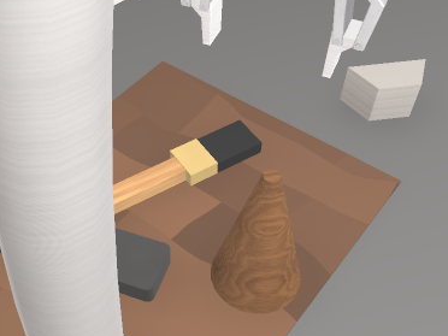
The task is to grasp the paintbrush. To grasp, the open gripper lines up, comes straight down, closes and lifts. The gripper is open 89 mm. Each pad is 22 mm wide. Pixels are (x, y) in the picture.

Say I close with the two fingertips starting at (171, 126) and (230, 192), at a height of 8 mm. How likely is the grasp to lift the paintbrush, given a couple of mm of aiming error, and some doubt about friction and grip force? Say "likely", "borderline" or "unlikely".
likely
